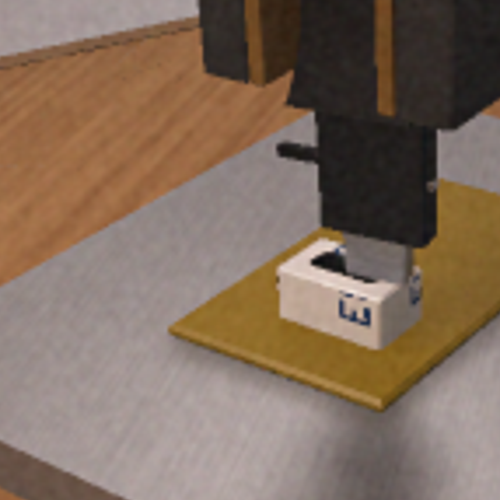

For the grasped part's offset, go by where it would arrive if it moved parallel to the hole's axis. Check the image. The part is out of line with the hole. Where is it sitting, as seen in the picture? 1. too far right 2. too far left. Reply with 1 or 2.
1
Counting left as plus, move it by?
4 mm
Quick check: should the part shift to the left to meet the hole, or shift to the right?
It should shift to the left.
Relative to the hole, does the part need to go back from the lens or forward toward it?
Back from the lens, 3 mm.
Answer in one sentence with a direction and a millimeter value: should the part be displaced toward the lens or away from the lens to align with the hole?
It should be displaced 3 mm away from the lens.
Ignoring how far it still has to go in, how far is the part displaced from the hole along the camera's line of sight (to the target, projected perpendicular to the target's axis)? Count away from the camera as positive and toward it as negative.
-3 mm
